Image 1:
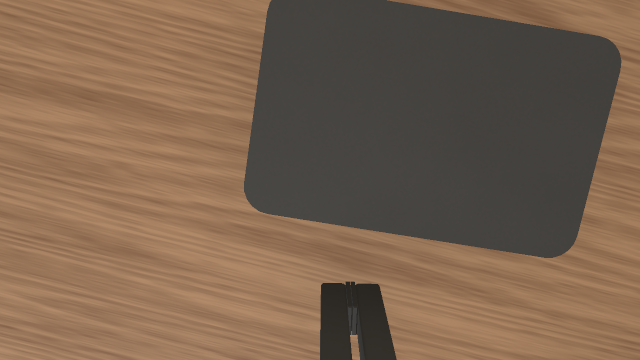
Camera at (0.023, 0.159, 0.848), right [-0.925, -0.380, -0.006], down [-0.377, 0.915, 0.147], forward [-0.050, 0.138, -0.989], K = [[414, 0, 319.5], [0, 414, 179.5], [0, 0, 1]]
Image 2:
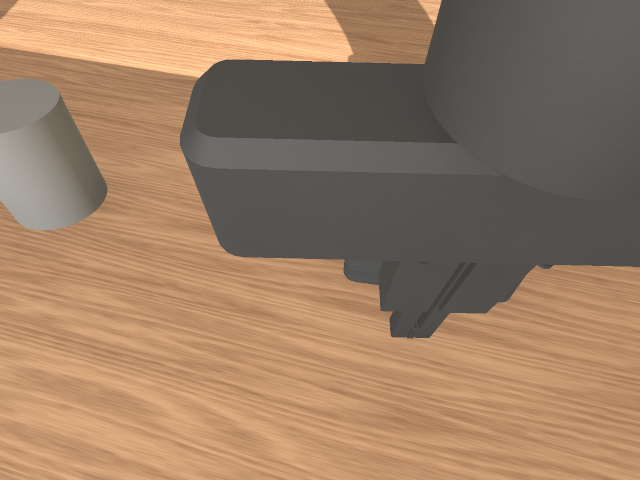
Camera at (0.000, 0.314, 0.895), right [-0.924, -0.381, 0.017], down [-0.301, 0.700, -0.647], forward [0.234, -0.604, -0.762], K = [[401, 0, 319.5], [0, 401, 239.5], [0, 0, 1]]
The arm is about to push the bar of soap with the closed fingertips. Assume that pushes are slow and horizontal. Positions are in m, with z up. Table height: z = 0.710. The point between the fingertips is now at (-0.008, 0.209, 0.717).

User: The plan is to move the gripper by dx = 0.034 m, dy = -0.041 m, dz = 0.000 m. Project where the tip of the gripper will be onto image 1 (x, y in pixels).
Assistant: (302, 141)

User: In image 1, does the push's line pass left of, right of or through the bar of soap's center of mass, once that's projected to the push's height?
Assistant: Left of it

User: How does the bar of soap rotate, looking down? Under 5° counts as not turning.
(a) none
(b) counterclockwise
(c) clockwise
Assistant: c
